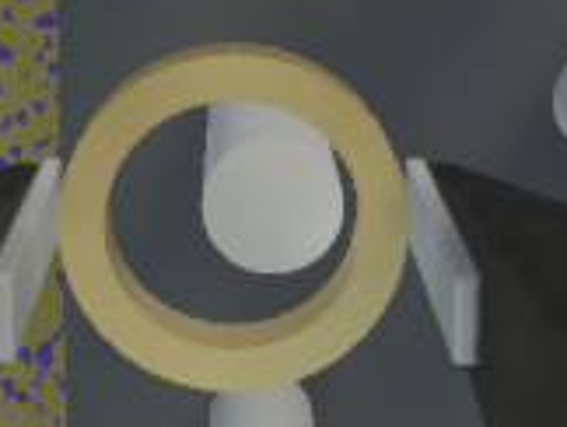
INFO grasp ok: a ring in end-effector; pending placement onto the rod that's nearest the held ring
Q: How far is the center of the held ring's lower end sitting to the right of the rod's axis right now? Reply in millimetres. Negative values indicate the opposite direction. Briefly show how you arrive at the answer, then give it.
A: Leading end at (233, 207), rod at (272, 206)
Gap along the axis ≈ 9.5 mm
Pushed straight on, it lands at (233, 176)
Its miss has a component of 38.1 px left
Scale that way ≈ 10.83 px/mm
Offset = 38.1 / 10.83 = 3.5 mm
Answer: -3.5
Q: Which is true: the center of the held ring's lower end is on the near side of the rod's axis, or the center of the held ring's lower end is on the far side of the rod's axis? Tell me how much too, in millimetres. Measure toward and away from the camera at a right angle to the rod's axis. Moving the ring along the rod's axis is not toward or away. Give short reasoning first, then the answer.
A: Leading end at (233, 207), rod at (272, 206)
Gap along the axis ≈ 9.5 mm
Pushed straight on, it lands at (233, 176)
Its miss has a component of 31.3 px to the near side
Scale that way ≈ 10.42 px/mm
Offset = 31.3 / 10.42 = 3.0 mm
Answer: near side, 3.0 mm
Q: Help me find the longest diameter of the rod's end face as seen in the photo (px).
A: 141 px
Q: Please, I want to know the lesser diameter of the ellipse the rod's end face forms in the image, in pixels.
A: 135 px
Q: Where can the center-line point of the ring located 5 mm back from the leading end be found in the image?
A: (233, 224)
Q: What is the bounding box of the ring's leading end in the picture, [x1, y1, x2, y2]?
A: [66, 43, 399, 363]
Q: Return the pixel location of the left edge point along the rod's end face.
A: (202, 209)
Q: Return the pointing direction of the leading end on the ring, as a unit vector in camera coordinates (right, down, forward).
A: [0.01, -0.19, 0.98]
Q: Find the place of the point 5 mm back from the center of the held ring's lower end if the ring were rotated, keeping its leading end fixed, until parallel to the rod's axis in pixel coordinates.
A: (233, 225)
